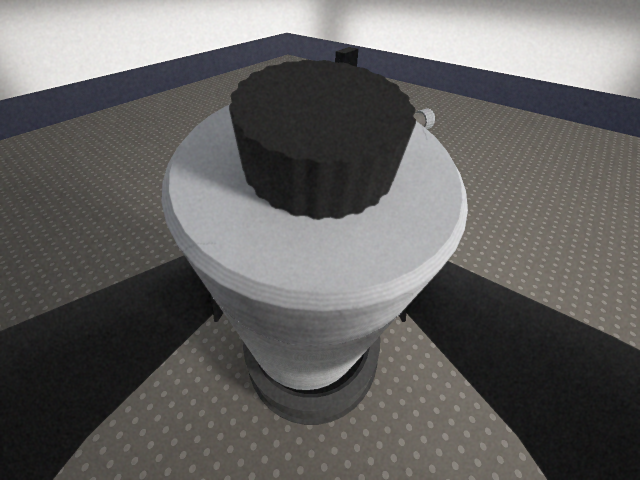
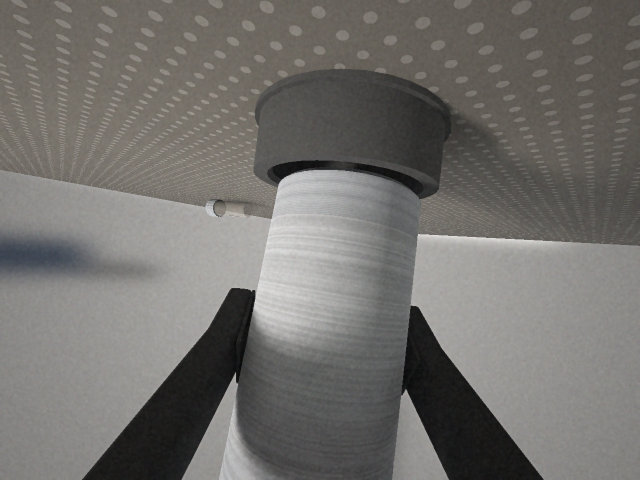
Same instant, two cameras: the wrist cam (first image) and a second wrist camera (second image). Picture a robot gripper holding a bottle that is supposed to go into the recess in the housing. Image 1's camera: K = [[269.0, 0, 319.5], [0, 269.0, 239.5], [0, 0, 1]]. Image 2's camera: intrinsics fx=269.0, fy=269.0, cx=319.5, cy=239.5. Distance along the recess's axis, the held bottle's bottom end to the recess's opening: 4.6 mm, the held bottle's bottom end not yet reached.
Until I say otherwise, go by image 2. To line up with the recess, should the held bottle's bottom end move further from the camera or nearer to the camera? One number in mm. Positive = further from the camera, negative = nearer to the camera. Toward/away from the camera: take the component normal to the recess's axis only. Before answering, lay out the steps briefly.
Image 2: leading end at x=348, y=196, recess at x=343, y=185
Image 1: leading end at x=307, y=328, recess at x=311, y=332
Let g be the gap along the axis, d the offset away from image 2's camera, and s the offset to the right in image 2
s ≈ 2.6 mm
In image 2 it looks 4.6 mm out along the axis: 0.97 g + 0.23 d = 4.6
In image 1 it looks 2.2 mm out along the axis: 0.4 g + 0.91 d - 0.08 s = 2.2
Solving: g = 4.6 mm, d = 0.6 mm
Answer: -0.6
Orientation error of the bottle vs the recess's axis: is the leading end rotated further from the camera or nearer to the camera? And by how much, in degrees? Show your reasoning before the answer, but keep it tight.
If it were straight, the bottle would be seen about 79° from end-on
It's seen about 70° from end-on
Its back end leans 79 - 70 = 9° nearer to the camera, so its leading end points further from the camera
Answer: 9° further
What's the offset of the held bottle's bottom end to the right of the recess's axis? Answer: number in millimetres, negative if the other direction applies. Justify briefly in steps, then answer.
Leading end at x=348, y=196, recess at x=343, y=185
Gap along the axis ≈ 4.6 mm
Pushed straight in, it lands at x=349, y=186
Its miss has a component of 6.0 px to the right
Scale that way ≈ 2.31 px/mm
Offset = 6.0 / 2.31 = 2.6 mm
Answer: 2.6
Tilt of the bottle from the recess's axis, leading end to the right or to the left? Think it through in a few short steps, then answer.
Leading end at x=348, y=196
50 mm back along its center line: x=329, y=314
If it were straight, that would be at x=334, y=311
The difference has a component of 4.6 px to the left
At about 2.41 px/mm, that's 4.6 / 2.41 = 1.9 mm
Its back end leans asin(1.9 / 50) = 2° that way, so its leading end points to the right
Answer: Right
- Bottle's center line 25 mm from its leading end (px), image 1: x=308, y=313
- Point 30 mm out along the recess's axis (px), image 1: x=310, y=305
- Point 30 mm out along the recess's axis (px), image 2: x=335, y=254
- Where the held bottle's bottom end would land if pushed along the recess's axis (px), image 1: x=307, y=331
